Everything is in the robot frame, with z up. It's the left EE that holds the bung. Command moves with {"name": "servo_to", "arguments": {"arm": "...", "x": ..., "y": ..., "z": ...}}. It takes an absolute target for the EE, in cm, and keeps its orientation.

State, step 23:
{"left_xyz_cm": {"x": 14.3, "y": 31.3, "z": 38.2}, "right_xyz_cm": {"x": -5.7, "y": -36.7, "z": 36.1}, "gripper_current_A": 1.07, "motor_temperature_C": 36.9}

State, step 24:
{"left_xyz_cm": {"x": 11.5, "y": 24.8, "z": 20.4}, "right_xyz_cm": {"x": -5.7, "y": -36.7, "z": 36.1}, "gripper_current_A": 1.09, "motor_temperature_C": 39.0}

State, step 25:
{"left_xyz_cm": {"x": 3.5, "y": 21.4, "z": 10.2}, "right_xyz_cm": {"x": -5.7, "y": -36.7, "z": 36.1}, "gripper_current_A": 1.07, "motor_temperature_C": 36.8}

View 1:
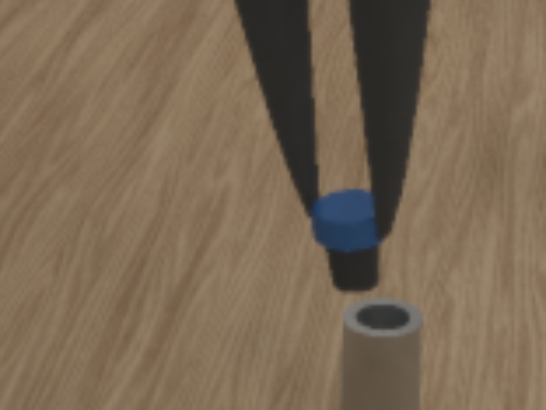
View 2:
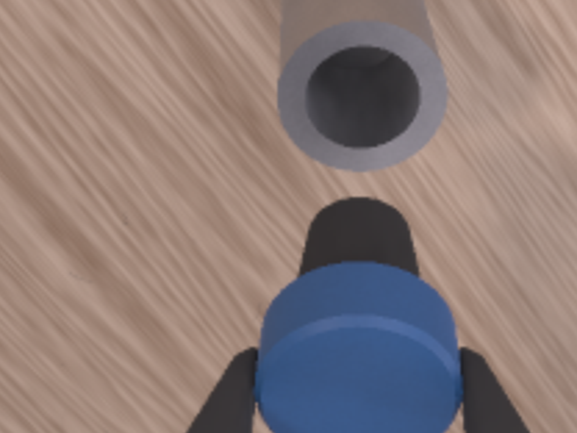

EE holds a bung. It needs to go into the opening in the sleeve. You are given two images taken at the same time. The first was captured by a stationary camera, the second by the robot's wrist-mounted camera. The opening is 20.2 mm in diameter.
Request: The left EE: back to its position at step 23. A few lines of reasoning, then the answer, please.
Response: Now at {"x": 3.5, "y": 21.4, "z": 10.2}
Move by {"x": 10.8, "y": 9.9, "z": 28.0}
x: 3.5 + 10.8 = 14.3
y: 21.4 + 9.9 = 31.3
z: 10.2 + 28.0 = 38.2
Answer: {"name": "servo_to", "arguments": {"arm": "left", "x": 14.3, "y": 31.3, "z": 38.2}}
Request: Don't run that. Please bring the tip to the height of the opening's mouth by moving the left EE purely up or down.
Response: {"name": "servo_to", "arguments": {"arm": "left", "x": 3.5, "y": 21.4, "z": 8.2}}
